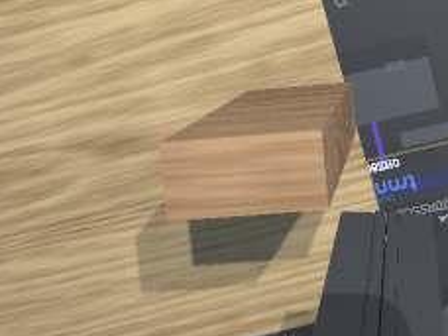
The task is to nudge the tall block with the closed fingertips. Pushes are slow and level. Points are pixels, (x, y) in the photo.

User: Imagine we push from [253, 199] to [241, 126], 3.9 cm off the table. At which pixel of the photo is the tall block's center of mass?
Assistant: [279, 136]

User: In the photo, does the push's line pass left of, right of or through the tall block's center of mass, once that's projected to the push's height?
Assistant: Left of it

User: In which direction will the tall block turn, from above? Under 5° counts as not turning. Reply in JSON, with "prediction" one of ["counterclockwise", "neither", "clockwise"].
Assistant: {"prediction": "clockwise"}
